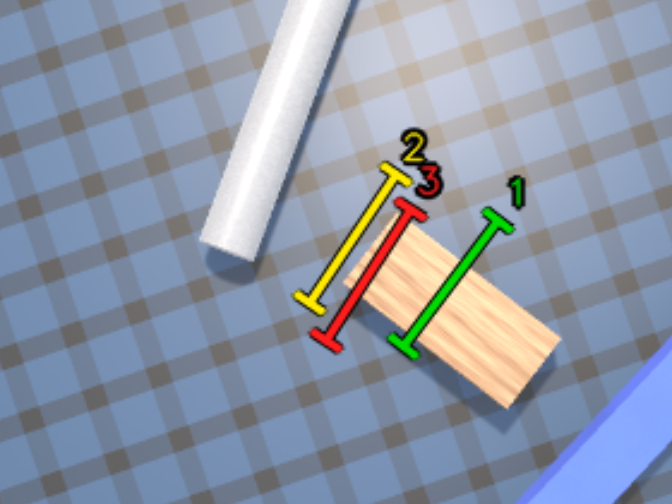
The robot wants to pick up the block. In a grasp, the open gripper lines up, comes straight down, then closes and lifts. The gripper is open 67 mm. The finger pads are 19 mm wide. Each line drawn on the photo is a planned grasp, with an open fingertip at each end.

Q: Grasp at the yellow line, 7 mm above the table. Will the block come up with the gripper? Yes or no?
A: No
